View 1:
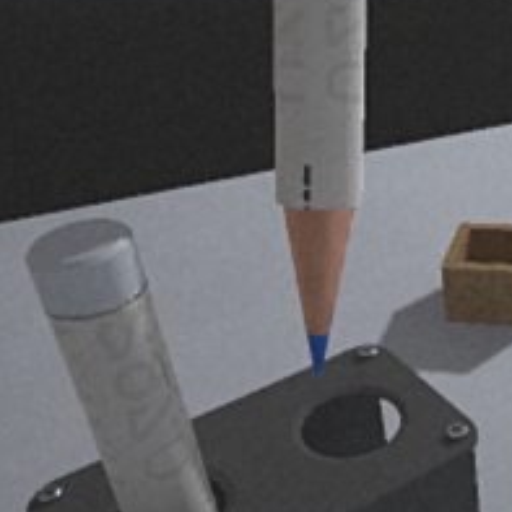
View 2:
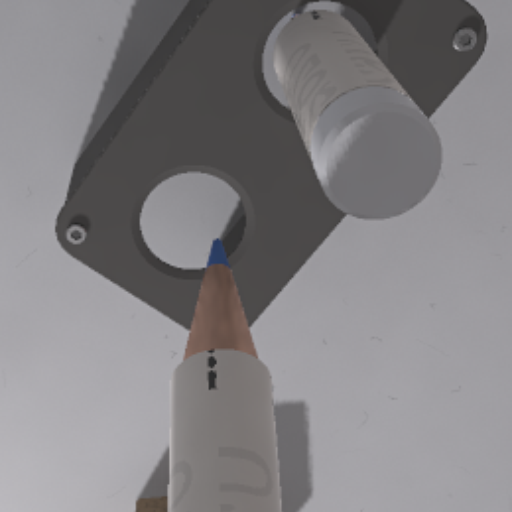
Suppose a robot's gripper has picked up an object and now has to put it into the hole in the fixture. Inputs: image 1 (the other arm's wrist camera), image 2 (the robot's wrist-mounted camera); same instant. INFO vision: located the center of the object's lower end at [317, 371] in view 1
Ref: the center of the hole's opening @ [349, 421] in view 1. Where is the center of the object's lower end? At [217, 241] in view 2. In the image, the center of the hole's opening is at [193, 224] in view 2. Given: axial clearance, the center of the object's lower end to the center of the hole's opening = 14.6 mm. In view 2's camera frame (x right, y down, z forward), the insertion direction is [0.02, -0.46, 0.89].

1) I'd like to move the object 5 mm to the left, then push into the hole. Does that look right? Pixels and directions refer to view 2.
Not yet. Swing the object's back end 3° to the right and 18° toward the viewer, pivoting on its leading end. Then make that move, and slide it straight in.
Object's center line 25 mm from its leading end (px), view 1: [318, 258]
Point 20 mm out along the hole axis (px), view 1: [336, 348]
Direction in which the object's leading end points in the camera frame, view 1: [-0.04, 0.97, 0.26]
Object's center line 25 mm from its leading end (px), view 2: [219, 333]
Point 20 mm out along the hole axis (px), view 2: [195, 263]
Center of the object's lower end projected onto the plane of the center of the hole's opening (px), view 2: [213, 214]
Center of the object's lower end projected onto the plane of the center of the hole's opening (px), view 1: [328, 424]
